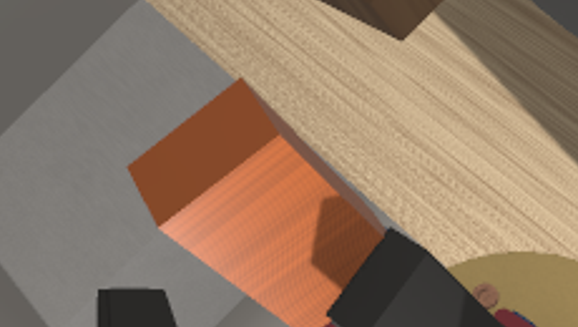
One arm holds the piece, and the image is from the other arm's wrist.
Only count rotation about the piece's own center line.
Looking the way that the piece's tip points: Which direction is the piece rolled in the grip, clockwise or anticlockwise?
anticlockwise
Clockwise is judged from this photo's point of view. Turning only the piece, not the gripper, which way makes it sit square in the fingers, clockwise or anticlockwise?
anticlockwise
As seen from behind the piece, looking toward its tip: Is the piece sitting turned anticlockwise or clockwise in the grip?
anticlockwise
